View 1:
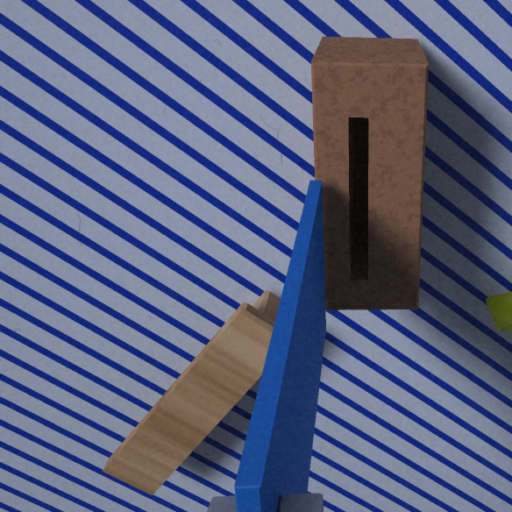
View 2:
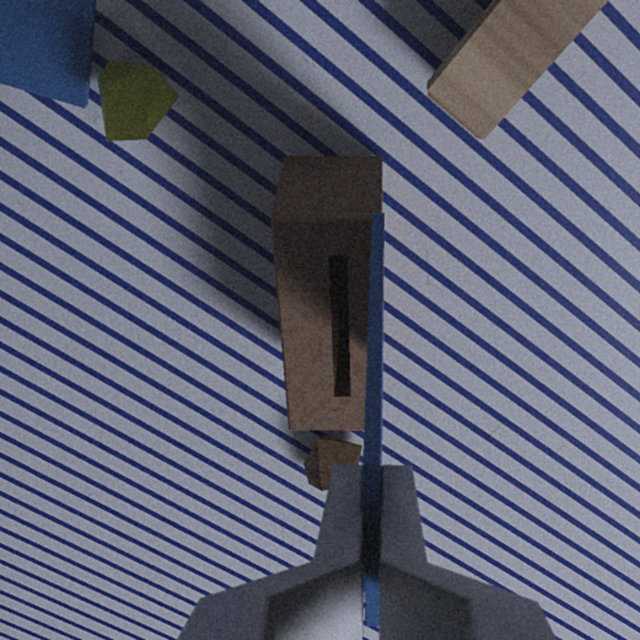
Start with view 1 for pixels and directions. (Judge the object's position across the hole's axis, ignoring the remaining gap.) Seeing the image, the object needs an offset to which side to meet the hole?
The right

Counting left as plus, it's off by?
8.2 mm

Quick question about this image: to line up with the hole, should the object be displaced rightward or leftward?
It should be displaced rightward.

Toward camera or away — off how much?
14.4 mm away from the camera.
